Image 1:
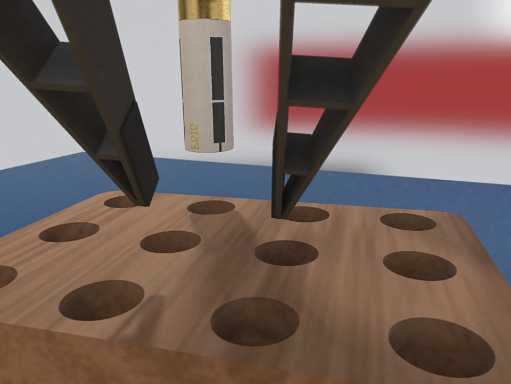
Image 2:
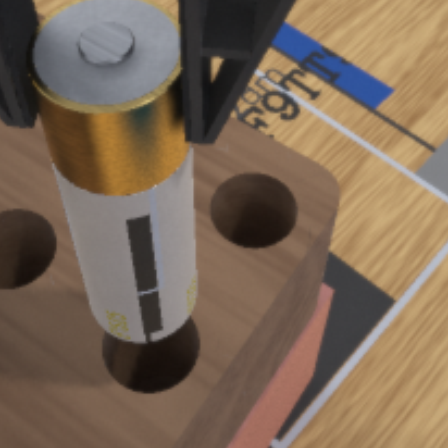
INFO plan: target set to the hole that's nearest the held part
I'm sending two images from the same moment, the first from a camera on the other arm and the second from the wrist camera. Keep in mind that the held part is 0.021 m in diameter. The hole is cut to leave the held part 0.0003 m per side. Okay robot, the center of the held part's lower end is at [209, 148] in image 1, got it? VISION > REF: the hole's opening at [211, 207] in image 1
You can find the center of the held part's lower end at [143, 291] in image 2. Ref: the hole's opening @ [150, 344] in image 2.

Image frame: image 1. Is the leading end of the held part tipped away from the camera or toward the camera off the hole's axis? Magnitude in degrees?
0.0 degrees

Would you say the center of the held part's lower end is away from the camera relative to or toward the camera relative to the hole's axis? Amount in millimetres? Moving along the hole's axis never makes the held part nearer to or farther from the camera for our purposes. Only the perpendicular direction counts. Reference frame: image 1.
0.1 mm away

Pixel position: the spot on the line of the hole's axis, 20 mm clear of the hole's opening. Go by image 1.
[209, 163]

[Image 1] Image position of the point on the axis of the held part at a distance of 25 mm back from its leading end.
[207, 89]

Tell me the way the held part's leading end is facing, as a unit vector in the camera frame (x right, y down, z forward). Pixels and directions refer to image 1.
[0.01, 0.96, 0.26]

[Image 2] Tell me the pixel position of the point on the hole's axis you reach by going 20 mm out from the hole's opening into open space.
[144, 304]

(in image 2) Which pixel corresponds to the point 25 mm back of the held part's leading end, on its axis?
[133, 225]

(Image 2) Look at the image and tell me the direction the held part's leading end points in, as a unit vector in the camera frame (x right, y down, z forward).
[0.02, 0.63, 0.78]

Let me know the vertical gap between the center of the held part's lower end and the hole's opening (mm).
26.2

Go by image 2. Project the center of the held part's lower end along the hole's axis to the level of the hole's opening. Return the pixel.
[151, 344]

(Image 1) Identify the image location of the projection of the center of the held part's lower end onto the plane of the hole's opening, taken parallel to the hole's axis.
[211, 207]

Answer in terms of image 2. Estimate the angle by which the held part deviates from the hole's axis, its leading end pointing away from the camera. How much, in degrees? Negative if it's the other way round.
-0.1
